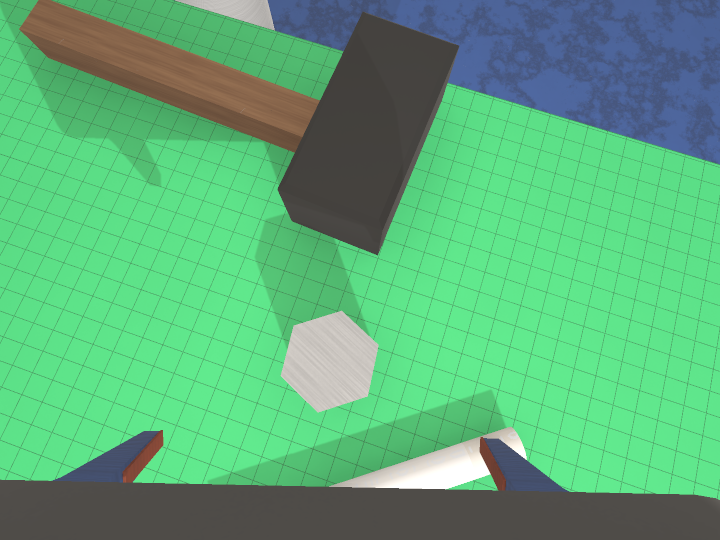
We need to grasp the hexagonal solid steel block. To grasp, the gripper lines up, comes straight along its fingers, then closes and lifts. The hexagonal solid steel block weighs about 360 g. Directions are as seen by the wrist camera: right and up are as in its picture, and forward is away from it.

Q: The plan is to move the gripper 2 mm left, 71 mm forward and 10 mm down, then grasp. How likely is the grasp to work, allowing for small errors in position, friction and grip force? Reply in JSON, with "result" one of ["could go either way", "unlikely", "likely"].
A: {"result": "unlikely"}

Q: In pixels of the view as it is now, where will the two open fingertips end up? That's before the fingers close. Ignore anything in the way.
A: (229, 399) and (434, 403)

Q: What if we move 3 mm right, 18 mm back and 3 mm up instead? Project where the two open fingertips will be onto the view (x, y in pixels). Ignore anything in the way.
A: (143, 454) and (511, 462)

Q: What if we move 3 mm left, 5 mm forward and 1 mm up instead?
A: (159, 427) and (464, 434)

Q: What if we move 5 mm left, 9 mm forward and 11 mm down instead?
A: (161, 459) and (456, 465)
